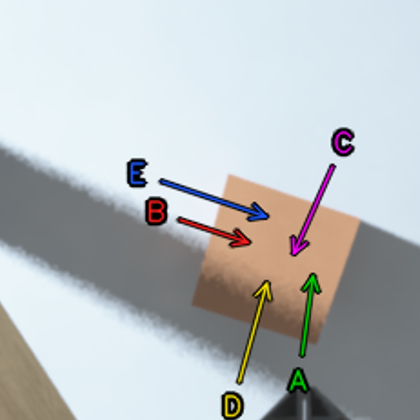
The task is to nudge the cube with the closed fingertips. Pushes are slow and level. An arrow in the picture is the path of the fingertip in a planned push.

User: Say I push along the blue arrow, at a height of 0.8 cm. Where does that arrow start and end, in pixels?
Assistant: From [161, 181] to [265, 216]

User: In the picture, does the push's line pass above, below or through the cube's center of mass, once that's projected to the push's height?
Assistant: Above it

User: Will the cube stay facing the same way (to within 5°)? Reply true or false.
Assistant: false
